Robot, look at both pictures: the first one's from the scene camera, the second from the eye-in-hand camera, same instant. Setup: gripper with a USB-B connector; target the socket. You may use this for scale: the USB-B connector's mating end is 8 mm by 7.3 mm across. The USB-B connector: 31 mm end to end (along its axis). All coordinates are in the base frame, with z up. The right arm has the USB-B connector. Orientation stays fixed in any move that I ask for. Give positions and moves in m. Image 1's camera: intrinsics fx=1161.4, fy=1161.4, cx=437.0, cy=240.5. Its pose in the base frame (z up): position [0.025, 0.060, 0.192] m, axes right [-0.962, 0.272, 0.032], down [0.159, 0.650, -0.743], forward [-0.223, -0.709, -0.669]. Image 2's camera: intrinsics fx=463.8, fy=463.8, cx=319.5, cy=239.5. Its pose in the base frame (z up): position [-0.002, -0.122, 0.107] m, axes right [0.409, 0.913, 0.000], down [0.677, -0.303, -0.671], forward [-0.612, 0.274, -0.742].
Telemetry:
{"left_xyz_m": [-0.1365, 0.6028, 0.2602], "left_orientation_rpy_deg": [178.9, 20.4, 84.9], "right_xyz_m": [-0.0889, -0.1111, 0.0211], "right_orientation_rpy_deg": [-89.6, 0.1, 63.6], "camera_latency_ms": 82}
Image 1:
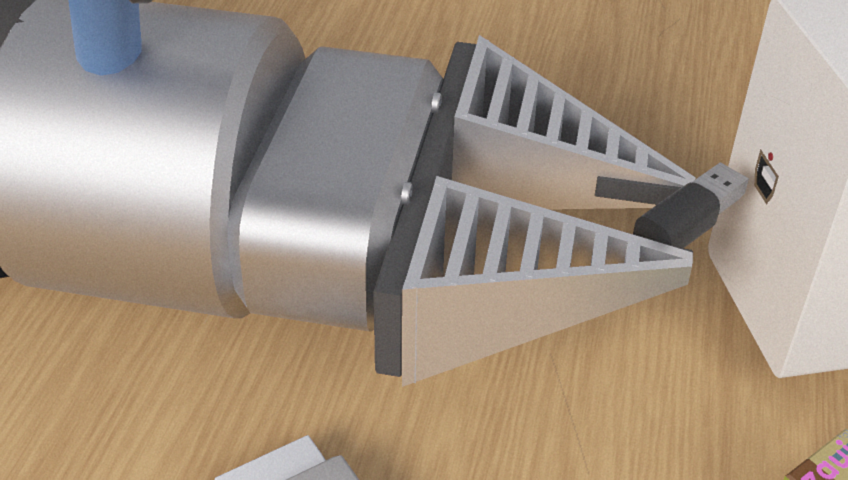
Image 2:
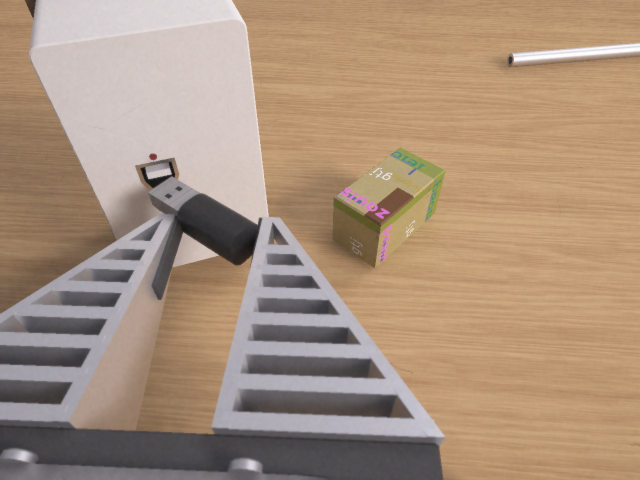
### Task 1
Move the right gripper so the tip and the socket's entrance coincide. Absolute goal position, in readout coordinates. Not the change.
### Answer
[-0.0972, -0.1104, 0.0211]
